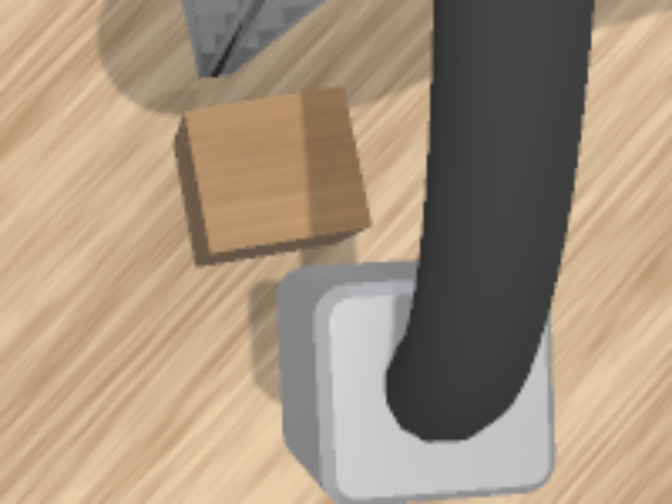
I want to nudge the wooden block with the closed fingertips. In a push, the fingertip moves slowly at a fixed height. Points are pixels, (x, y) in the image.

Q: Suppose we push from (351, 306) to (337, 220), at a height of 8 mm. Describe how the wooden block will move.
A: It slides, and turns counterclockwise by about 15° (seen from above).
